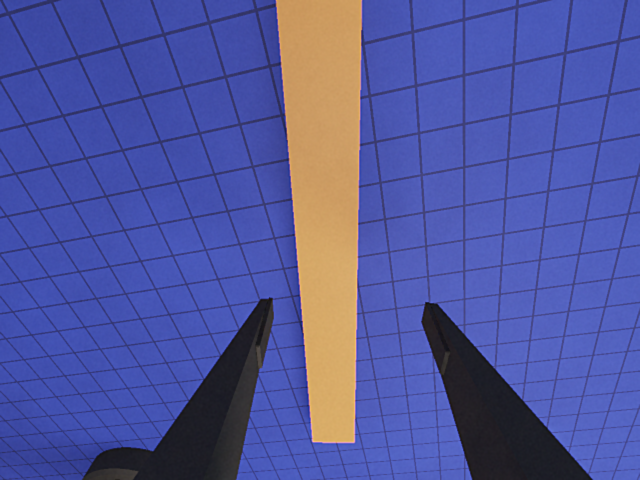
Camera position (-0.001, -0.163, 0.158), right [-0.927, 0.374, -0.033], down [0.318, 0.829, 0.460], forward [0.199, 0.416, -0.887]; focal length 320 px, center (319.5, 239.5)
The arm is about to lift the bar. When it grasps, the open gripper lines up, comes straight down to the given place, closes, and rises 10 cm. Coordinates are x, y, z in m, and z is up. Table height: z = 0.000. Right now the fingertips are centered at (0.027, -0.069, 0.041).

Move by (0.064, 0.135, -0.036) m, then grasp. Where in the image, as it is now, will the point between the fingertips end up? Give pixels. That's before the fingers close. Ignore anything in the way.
(326, 430)

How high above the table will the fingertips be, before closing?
0.005 m

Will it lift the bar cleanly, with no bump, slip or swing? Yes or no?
Yes

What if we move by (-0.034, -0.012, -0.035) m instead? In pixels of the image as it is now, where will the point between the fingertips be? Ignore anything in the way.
(398, 231)

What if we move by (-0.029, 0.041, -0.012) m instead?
(424, 337)

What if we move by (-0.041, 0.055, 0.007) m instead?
(466, 379)

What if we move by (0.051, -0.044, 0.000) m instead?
(204, 267)
